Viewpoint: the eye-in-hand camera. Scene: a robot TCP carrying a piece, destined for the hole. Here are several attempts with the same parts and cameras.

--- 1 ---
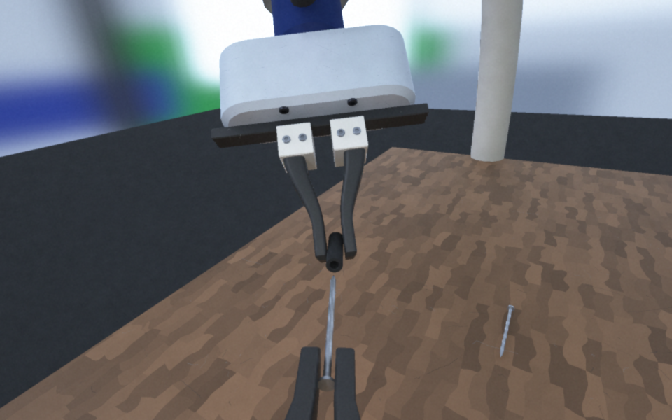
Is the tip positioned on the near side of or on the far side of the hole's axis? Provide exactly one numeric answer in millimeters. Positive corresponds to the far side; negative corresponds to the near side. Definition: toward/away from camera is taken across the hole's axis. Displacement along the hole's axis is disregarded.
0.0
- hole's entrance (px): [334, 265]
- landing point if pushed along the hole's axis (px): [334, 265]
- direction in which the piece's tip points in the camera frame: [0.03, -0.42, 0.91]

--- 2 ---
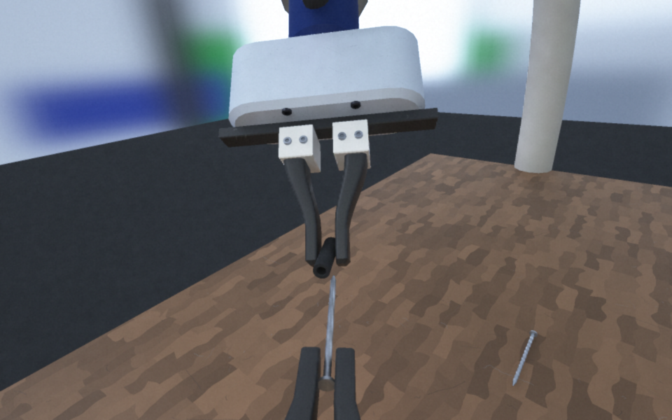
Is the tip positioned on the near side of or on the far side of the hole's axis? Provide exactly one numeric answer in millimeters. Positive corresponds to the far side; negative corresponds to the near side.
-1.8
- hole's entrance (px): [321, 271]
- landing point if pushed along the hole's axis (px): [334, 272]
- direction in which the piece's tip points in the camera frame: [0.03, -0.42, 0.91]

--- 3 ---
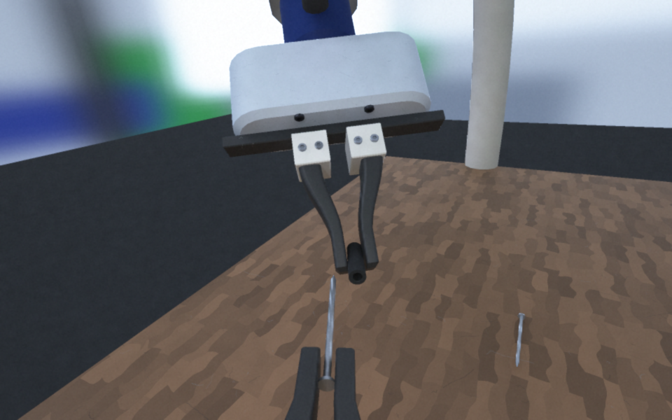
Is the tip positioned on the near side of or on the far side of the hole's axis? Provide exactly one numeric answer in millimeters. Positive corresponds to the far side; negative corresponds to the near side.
-1.6
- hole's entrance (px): [357, 277]
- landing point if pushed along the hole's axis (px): [333, 275]
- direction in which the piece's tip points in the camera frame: [0.03, -0.42, 0.91]

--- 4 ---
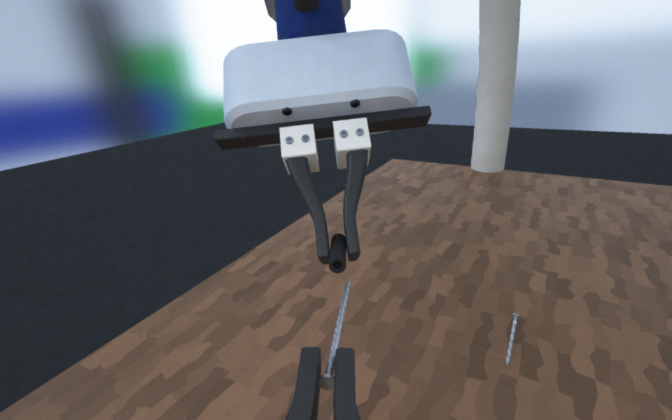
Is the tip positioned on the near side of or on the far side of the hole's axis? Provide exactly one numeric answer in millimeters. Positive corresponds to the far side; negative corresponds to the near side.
3.8
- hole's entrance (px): [337, 265]
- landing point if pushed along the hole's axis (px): [348, 273]
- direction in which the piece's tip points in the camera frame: [0.15, -0.37, 0.92]
